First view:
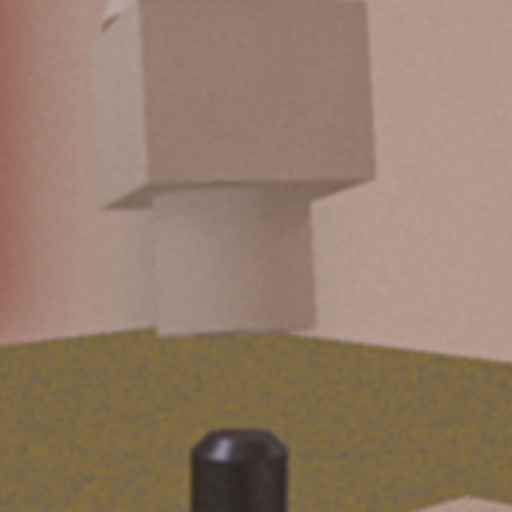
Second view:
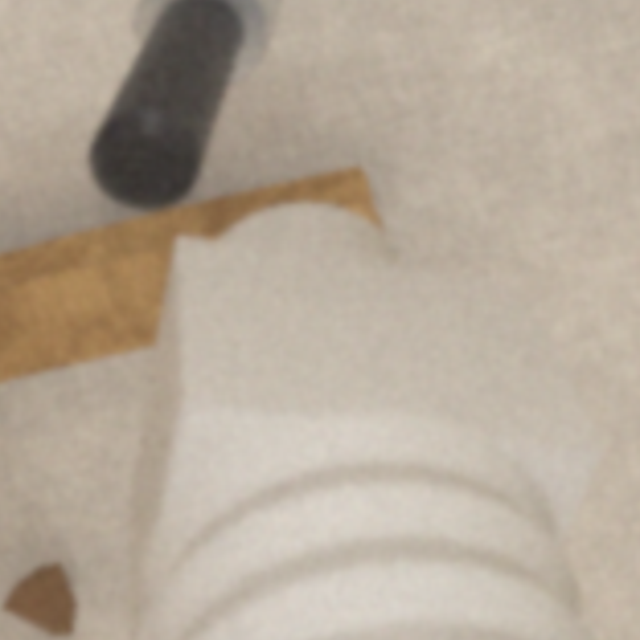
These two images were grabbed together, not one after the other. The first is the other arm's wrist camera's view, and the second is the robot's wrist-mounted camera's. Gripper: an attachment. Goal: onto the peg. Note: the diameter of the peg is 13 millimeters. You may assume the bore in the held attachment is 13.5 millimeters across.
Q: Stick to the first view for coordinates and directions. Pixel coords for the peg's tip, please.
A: (240, 434)

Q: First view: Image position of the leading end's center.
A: (238, 333)

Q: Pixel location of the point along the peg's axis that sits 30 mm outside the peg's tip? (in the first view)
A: (242, 202)

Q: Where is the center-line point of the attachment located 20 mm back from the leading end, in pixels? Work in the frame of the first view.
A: (230, 193)

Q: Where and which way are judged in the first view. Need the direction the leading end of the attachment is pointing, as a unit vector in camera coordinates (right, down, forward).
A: [0.05, 1.00, -0.02]

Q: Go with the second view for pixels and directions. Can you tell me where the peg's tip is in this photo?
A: (141, 168)

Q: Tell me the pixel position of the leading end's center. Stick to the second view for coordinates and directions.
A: (299, 293)

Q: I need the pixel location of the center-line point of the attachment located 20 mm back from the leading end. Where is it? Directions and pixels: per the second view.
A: (319, 402)

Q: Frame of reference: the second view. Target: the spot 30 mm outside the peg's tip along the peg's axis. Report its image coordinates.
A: (86, 307)

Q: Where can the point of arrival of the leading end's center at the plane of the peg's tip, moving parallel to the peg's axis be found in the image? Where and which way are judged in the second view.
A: (306, 247)

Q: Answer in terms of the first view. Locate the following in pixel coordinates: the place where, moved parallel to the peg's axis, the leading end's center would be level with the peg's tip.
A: (237, 405)

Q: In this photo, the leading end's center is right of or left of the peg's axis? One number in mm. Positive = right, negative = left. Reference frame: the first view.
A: -0.4

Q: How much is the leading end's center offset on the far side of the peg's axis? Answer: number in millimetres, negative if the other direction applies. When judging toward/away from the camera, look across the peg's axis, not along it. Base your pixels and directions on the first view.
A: 21.0

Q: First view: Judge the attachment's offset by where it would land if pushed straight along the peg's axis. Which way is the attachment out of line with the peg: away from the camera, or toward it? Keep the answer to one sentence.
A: It is out of line away from the camera.

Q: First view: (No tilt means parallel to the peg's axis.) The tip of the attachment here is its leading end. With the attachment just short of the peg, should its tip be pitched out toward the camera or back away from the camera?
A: Back away from the camera

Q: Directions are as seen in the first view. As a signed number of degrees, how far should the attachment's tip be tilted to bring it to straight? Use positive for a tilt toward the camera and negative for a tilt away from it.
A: -8.6°

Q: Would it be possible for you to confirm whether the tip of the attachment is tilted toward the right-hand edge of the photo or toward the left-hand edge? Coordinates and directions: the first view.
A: It is tilted toward the right-hand edge.

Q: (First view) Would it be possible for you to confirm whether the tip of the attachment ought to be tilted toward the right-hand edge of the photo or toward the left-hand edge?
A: It ought to be tilted toward the left-hand edge.

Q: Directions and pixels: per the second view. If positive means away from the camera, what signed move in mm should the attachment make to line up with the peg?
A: -5.0 mm

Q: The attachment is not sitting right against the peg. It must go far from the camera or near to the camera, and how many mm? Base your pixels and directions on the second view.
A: Near to the camera, by 5.0 mm.
